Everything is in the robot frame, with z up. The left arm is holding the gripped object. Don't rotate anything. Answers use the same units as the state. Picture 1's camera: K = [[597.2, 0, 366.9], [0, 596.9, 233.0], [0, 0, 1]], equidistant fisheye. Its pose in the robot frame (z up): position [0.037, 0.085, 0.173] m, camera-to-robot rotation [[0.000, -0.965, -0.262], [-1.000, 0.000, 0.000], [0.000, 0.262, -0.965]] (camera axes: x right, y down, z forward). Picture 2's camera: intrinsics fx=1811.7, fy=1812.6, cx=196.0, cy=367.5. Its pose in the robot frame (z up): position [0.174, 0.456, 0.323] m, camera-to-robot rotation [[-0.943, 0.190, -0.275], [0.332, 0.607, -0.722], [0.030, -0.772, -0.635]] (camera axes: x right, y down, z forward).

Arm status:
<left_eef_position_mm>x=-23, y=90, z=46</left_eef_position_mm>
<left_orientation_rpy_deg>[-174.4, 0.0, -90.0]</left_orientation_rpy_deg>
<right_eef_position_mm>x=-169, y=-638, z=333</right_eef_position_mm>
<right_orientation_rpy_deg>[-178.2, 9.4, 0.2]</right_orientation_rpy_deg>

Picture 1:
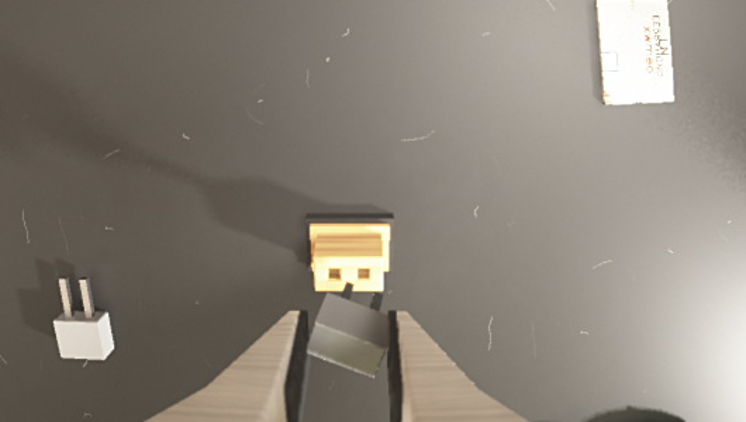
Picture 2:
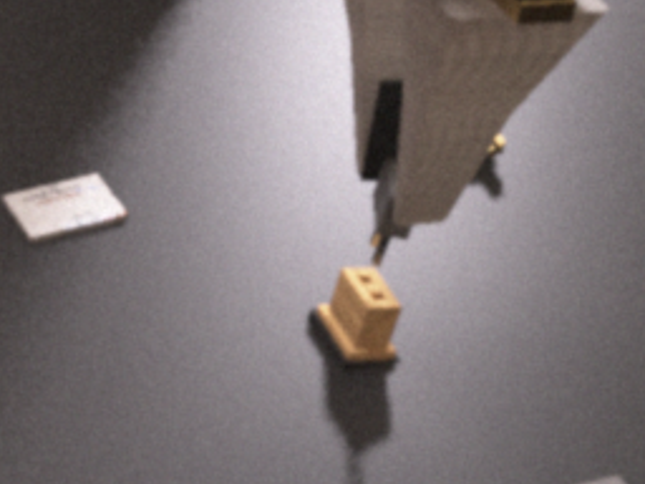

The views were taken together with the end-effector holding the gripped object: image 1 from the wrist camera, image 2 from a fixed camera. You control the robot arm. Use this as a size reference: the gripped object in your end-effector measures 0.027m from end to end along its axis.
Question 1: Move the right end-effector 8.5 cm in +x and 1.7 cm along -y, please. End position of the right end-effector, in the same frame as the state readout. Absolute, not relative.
x=-84, y=-655, z=333
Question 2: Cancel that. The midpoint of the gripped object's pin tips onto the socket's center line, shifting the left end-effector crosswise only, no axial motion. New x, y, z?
x=-23, y=94, z=46
